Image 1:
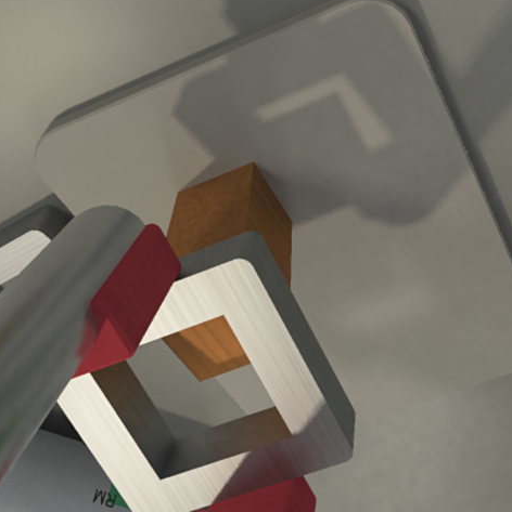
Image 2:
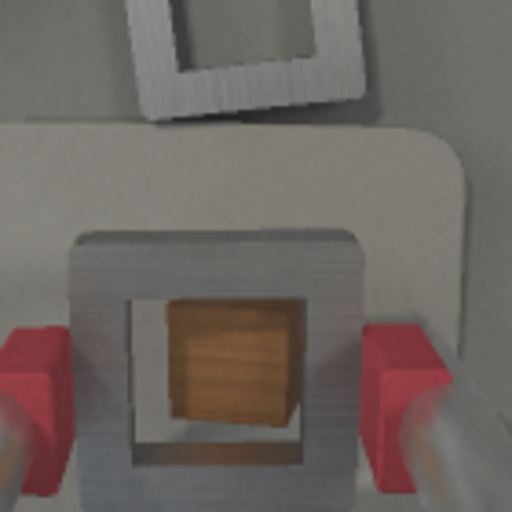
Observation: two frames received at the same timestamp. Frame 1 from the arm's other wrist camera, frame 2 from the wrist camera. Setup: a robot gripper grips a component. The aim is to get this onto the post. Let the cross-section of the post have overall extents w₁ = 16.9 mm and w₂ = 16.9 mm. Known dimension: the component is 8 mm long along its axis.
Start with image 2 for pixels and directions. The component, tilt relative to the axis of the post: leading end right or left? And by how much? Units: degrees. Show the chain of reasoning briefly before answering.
Leading end at [216, 364]
10 mm back along its center line: [216, 389]
If it were straight, that would be at [196, 389]
The difference has a component of 19.5 px right
At about 7.76 px/mm, that's 19.5 / 7.76 = 2.5 mm
Its back end leans asin(2.5 / 10) = 14° that way, so its leading end points left
So: left, 14 degrees
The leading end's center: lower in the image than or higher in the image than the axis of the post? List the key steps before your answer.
Leading end at [216, 364], post at [226, 366]
Gap along the axis ≈ 4.8 mm
Pushed straight on, it lands at [225, 353]
Its miss has a component of 13.6 px up in the image
Scale that way ≈ 6.85 px/mm
Offset = 13.6 / 6.85 = 2.0 mm
So: higher
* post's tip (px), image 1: [219, 335]
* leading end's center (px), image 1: [204, 364]
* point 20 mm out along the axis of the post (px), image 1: [203, 450]
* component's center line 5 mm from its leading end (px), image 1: [196, 386]
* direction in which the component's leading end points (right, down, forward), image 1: [0.04, -0.32, 0.95]
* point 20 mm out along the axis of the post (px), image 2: [186, 418]
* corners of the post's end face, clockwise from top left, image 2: [166, 304], [287, 311], [285, 428], [169, 418]
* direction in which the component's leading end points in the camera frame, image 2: [0.00, -0.32, 0.95]
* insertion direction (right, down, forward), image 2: [0.25, -0.32, 0.92]
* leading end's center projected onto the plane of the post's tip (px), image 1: [208, 339]
